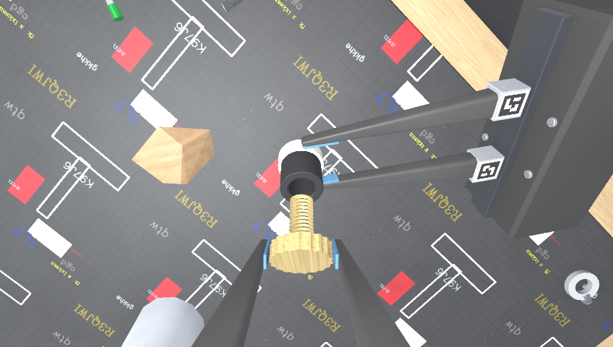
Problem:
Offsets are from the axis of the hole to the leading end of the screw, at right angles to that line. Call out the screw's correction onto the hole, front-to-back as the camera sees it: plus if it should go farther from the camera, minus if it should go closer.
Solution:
-5.3 mm

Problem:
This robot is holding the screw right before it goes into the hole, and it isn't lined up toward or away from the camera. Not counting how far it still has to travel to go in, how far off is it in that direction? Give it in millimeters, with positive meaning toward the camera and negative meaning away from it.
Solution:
-5.3 mm

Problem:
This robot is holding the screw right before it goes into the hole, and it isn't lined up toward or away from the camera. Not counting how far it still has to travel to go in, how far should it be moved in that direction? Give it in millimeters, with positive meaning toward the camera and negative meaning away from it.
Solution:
+5.3 mm

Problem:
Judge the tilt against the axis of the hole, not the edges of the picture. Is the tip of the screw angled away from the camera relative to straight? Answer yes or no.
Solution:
no

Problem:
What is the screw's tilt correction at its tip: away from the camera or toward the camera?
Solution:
The tip needs 15° away from the camera.

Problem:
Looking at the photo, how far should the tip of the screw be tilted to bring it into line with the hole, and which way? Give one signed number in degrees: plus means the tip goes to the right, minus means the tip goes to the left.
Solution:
-2°

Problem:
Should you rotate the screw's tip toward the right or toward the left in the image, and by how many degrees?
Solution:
Toward the left, 2°
